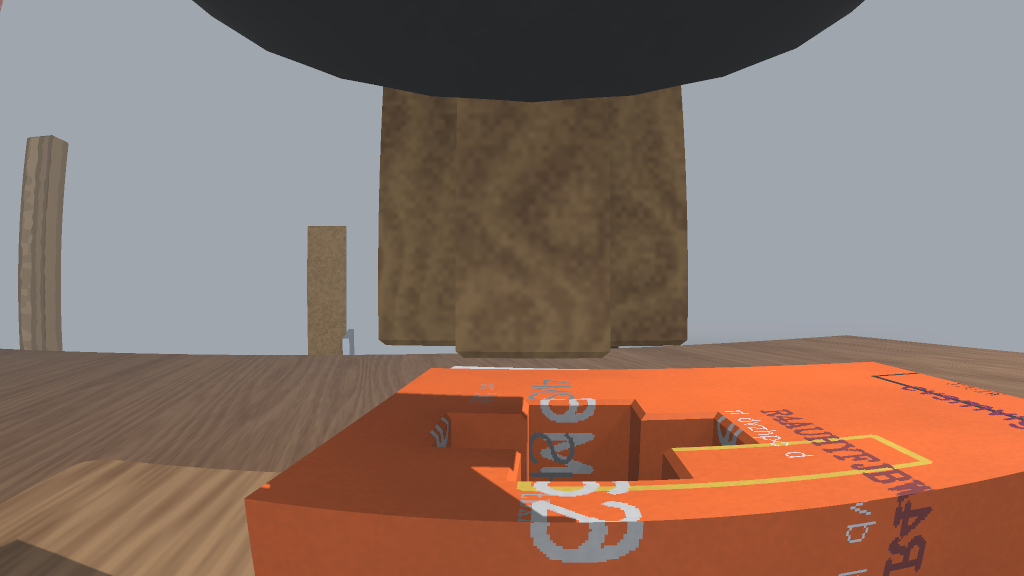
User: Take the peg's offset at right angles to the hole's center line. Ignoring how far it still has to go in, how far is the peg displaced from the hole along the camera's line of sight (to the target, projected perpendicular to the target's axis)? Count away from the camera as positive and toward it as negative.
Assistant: +2.4 mm

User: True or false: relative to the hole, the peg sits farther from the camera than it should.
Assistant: True

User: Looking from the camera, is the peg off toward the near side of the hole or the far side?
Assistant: Far side

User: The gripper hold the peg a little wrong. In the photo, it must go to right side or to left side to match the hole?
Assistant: Right side

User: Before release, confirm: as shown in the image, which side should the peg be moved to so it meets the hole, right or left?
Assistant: Right

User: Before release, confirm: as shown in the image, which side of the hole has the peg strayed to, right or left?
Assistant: Left
